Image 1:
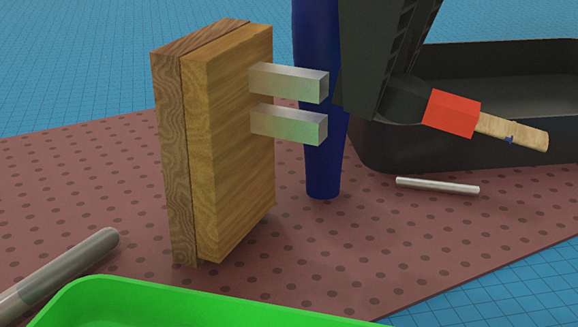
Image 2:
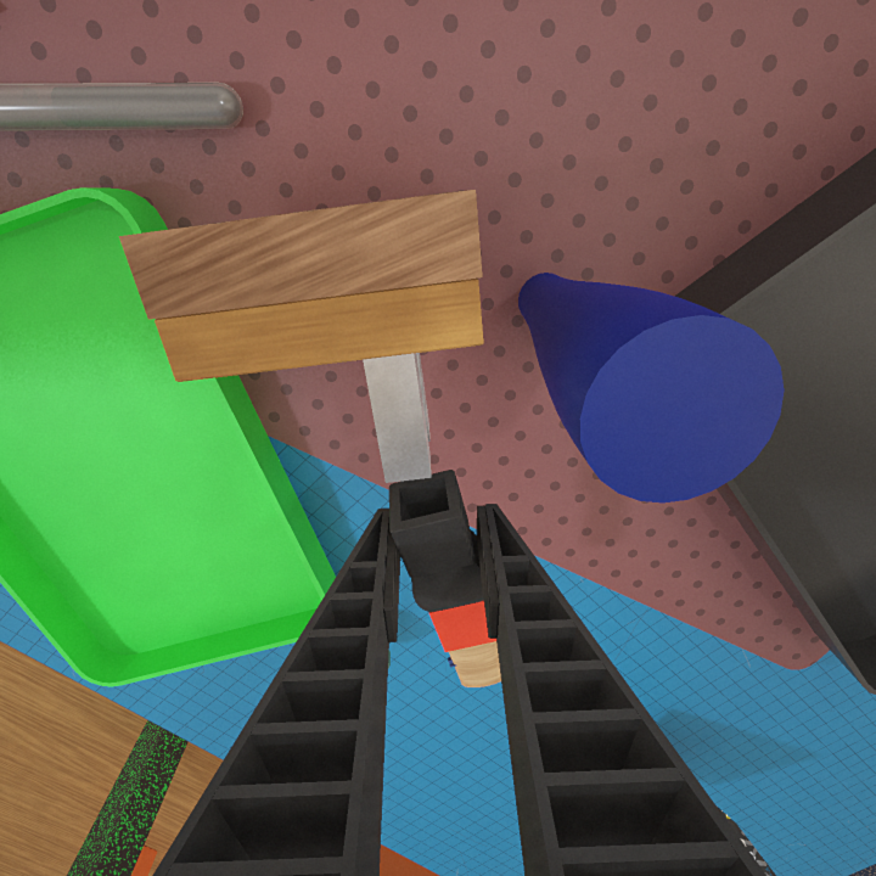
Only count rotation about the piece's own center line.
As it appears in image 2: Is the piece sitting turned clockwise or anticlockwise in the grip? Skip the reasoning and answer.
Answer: anticlockwise
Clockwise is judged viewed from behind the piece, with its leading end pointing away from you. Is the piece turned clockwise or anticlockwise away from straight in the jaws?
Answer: clockwise
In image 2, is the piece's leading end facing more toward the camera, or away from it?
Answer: toward
